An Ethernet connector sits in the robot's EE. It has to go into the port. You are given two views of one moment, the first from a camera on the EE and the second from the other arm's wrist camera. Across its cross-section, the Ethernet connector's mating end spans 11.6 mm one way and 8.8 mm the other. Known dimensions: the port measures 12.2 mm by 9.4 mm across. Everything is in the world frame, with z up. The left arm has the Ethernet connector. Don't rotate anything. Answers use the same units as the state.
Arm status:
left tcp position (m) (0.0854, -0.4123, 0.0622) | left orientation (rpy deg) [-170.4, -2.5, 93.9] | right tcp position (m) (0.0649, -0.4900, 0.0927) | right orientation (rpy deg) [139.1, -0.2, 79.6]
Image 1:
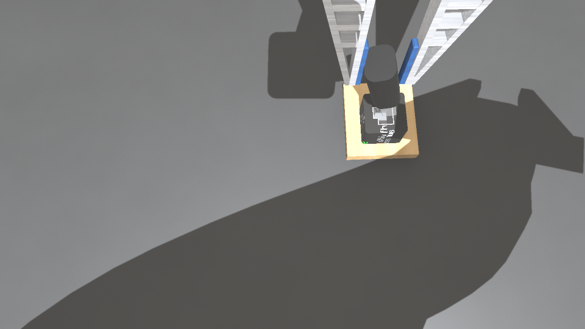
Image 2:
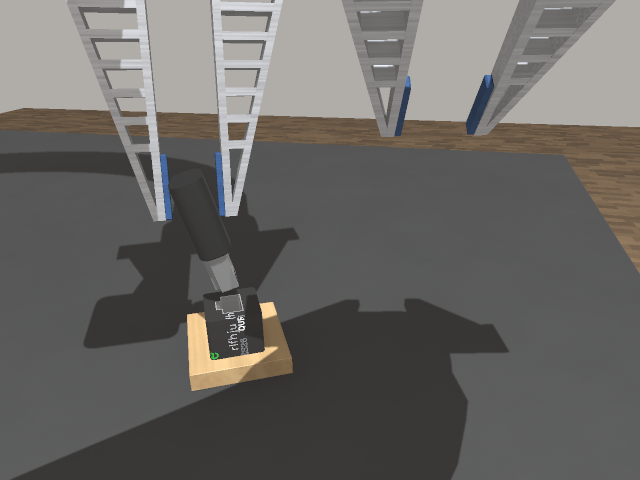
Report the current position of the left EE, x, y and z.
(0.0854, -0.4123, 0.0622)
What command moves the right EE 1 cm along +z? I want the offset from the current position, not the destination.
(0.0000, 0.0000, 0.0100)
